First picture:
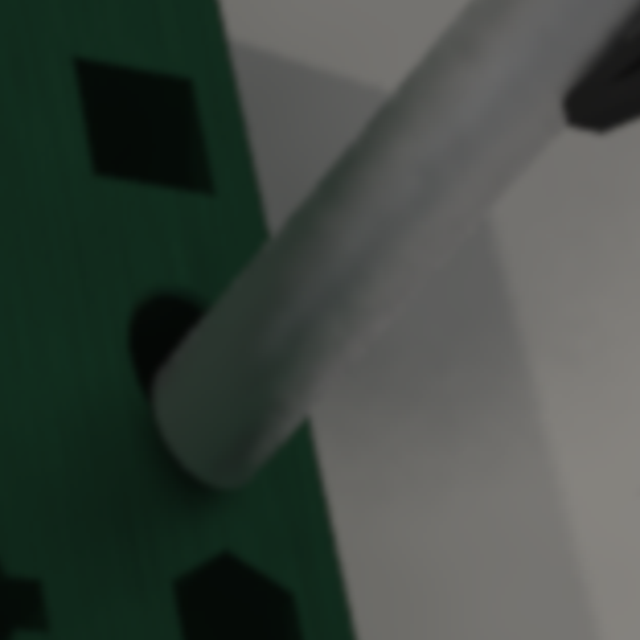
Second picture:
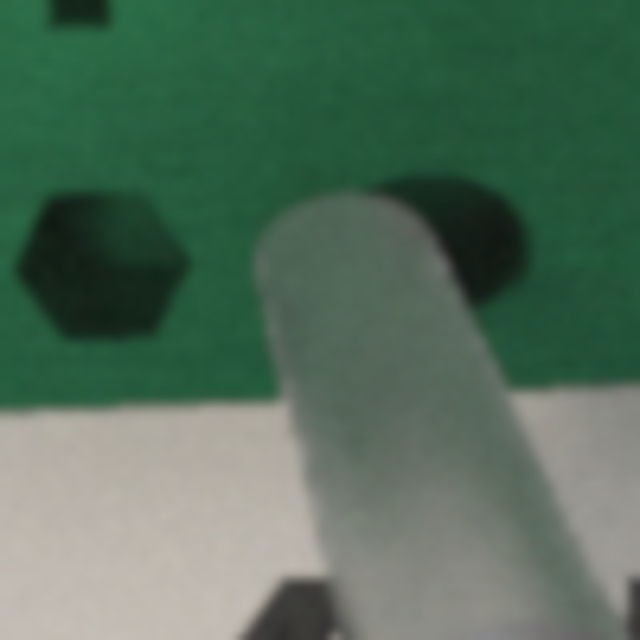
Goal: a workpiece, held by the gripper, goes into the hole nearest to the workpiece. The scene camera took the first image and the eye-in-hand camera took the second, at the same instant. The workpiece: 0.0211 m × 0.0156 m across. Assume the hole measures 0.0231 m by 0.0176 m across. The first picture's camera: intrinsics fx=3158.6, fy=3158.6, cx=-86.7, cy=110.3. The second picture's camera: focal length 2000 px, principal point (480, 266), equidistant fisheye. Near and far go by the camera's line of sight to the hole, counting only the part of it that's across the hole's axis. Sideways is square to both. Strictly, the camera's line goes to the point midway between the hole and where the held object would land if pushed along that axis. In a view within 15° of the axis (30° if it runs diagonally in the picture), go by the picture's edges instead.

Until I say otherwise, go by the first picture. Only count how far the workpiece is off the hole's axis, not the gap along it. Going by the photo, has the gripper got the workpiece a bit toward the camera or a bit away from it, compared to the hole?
A bit toward the camera, 6.7 mm.
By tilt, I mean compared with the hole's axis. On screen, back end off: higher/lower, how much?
Higher, 5.3°
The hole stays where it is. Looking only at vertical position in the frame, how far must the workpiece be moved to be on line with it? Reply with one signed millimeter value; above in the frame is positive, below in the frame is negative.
+7.3 mm
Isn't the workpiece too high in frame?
No
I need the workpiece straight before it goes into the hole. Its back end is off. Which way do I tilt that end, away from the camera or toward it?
Toward the camera.
